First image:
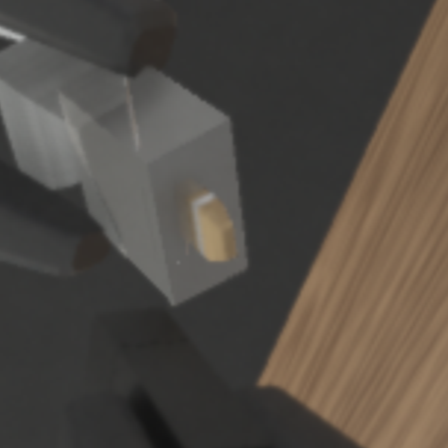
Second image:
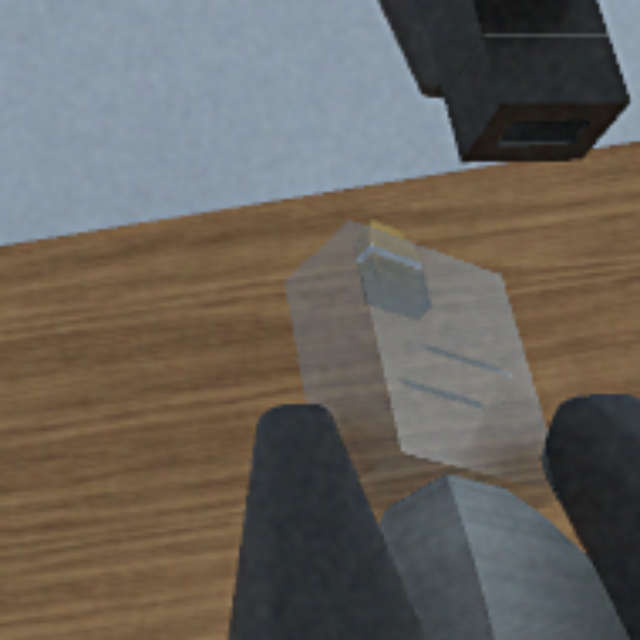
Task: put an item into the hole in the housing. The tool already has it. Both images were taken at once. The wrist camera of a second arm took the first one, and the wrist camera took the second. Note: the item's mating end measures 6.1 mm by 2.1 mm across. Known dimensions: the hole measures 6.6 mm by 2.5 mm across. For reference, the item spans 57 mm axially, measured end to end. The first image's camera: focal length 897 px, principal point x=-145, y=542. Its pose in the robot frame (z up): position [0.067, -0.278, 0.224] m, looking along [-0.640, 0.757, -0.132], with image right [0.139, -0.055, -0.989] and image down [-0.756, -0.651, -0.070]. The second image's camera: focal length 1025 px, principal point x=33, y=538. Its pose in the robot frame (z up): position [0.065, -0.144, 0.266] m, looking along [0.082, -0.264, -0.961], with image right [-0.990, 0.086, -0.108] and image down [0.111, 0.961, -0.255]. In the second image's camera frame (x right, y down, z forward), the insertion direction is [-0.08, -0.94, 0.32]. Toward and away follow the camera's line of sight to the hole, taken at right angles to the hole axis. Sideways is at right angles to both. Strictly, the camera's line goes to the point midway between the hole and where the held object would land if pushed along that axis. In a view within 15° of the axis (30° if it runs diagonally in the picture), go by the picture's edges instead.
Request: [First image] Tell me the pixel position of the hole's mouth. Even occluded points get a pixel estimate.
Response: x=120, y=359
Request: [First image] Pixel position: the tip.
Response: x=229, y=244
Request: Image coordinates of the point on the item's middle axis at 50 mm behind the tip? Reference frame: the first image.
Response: x=40, y=82
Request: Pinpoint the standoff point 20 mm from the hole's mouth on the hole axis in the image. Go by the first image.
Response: x=64, y=275
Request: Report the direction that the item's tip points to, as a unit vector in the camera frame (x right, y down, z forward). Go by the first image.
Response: [0.23, 0.67, -0.70]
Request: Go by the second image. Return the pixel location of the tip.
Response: x=381, y=228
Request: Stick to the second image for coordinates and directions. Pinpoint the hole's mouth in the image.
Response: x=543, y=133
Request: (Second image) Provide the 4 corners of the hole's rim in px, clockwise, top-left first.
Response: x=513, y=123, x=588, y=122, x=571, y=143, x=498, y=144
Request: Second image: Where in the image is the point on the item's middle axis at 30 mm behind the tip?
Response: x=450, y=520
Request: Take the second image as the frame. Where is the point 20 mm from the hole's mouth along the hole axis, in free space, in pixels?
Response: x=604, y=341
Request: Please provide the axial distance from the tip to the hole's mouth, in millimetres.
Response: 2 mm
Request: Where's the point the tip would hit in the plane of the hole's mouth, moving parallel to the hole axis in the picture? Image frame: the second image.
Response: x=377, y=211
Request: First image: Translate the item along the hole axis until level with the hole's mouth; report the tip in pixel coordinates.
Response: x=238, y=252
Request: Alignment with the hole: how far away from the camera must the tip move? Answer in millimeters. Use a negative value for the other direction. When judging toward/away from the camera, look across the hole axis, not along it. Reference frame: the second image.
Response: -3
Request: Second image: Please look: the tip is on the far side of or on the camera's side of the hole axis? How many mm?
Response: Far side, 3 mm
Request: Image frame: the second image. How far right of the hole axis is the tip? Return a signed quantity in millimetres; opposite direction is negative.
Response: -14
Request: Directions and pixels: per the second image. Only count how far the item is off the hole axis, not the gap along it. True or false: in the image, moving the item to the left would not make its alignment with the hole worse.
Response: False
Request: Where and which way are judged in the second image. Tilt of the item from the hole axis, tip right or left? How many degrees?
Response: Left, 1.2°
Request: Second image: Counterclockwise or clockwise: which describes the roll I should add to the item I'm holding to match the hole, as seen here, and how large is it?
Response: Counterclockwise, 22.1°.
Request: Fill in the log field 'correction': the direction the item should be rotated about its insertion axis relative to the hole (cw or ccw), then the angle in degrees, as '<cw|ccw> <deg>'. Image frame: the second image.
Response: ccw 22.1
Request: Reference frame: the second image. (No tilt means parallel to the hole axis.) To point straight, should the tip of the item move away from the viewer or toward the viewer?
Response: toward
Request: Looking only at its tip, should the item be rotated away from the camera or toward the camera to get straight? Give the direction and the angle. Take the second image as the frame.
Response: Toward the camera, 6.9°
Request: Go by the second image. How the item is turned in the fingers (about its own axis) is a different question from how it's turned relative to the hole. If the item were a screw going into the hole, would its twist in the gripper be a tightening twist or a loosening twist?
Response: It would be a tightening twist of 29.3 degrees.
